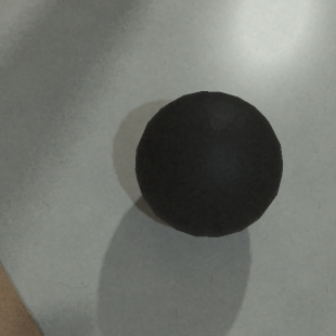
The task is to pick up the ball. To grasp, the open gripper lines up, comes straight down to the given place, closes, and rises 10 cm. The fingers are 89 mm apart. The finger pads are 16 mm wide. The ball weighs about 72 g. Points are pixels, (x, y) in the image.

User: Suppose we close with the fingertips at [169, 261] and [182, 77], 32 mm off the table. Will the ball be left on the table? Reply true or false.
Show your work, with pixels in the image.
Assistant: Way in: clear.
The fingers overlap it by 28 mm from their tips.
Width at the pads: 59 mm
Once gripped, the pads press on it about 15° from head-on.
Weight: about 72 g
Center of mass: [207, 164], 13 mm horizontally from the middle of where it's gripped
The pads can hold that.
Answer: false
